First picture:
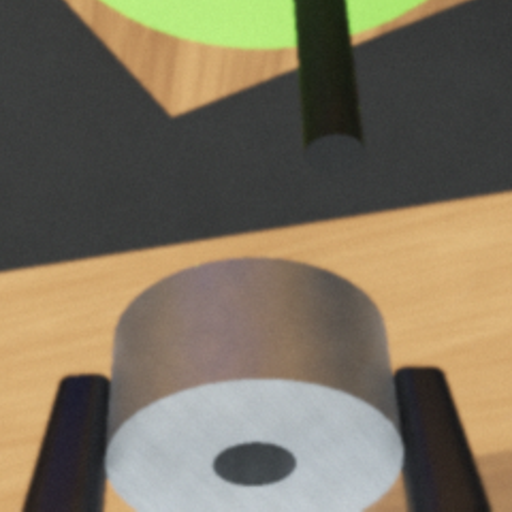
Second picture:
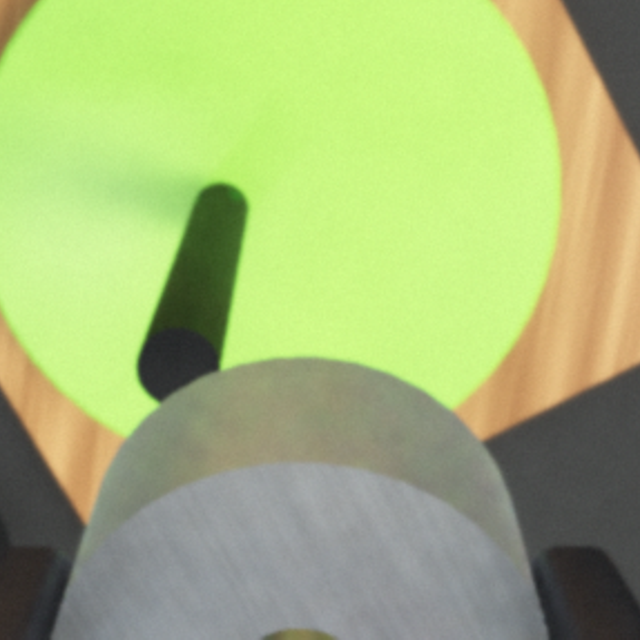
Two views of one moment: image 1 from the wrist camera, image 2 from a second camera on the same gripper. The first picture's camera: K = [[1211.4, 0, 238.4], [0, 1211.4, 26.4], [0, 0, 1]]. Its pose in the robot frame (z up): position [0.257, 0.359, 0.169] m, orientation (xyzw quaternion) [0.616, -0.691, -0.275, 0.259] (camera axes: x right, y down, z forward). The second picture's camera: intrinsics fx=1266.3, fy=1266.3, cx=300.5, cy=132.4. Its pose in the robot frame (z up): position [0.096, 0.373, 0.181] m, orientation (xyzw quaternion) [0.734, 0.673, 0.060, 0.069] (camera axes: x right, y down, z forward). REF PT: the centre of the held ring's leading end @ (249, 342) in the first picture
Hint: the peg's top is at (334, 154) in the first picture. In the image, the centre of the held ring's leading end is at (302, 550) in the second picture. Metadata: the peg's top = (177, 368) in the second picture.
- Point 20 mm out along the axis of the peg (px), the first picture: (347, 289)
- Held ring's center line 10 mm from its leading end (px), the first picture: (253, 424)
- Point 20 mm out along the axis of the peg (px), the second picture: (151, 464)
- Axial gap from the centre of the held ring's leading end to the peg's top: 28.1 mm
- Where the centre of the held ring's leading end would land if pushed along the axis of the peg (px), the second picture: (303, 395)
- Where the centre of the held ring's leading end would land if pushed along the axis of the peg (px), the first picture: (244, 144)
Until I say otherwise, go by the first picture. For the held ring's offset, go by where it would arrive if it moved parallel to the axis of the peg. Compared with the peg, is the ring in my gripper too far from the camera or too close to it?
It's too close to the camera.
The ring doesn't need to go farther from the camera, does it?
Yes, it does.
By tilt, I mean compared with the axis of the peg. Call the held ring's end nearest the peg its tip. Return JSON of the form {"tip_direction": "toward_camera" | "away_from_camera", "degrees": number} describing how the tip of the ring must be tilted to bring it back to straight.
{"tip_direction": "toward_camera", "degrees": 4}
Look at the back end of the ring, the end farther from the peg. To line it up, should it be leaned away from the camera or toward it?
Away
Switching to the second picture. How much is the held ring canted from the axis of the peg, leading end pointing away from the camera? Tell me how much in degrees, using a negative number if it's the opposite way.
-4
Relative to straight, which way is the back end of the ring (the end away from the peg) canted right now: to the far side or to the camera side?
Far side
